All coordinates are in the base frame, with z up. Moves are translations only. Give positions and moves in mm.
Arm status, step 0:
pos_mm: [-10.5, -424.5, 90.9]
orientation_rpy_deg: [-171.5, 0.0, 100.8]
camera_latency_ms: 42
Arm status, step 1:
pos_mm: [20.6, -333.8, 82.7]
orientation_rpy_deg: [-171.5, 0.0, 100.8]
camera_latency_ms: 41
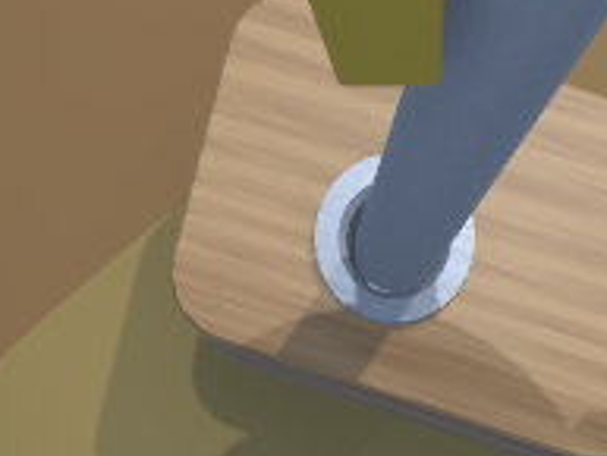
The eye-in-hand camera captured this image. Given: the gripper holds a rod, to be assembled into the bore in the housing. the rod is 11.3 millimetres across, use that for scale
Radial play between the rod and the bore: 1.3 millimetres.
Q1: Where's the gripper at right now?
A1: [20.6, -333.8, 82.7]

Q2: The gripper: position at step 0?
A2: [-10.5, -424.5, 90.9]

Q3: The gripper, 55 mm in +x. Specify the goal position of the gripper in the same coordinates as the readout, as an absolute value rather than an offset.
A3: [75.6, -333.8, 82.7]
